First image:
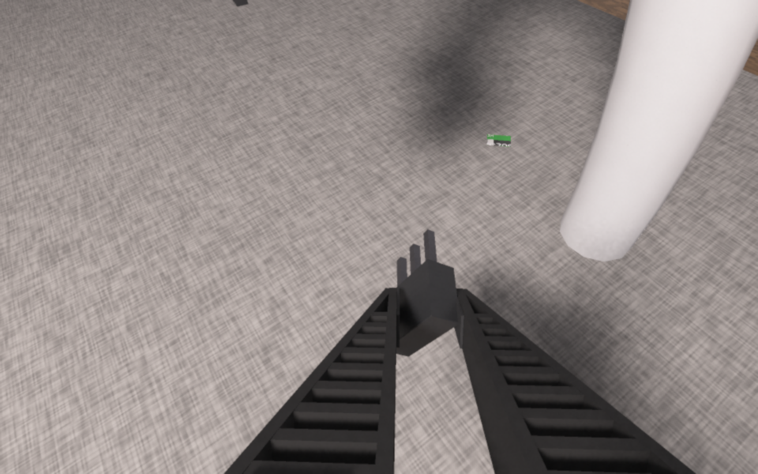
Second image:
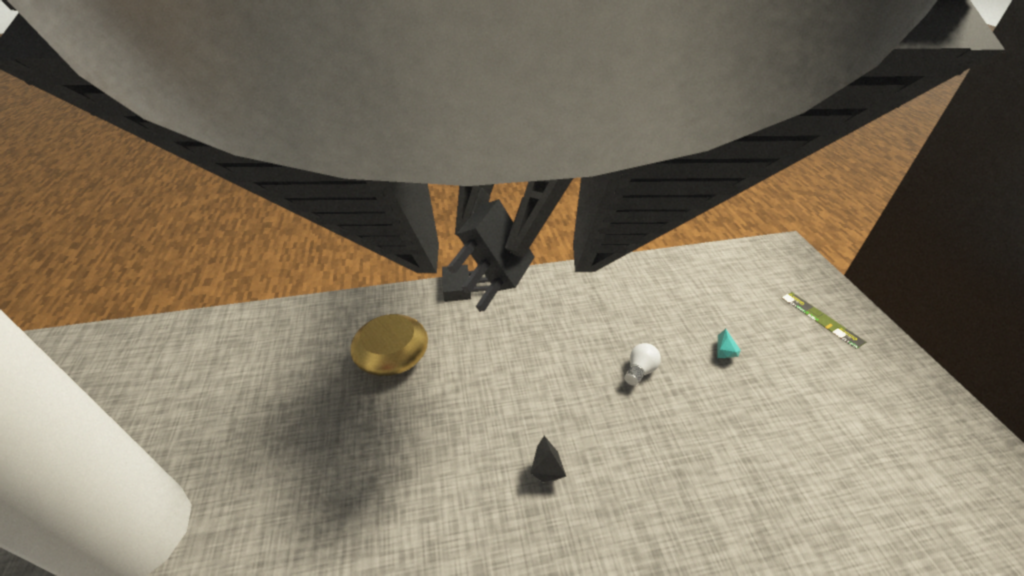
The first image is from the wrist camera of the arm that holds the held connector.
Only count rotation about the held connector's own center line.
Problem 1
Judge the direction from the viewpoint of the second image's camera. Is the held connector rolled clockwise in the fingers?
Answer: No
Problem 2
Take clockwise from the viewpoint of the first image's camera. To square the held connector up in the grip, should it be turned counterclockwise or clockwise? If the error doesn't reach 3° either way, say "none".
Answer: Counterclockwise
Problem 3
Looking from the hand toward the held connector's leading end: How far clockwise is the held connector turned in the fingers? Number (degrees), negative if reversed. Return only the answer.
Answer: +30
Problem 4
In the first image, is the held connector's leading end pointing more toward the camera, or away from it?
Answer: Away
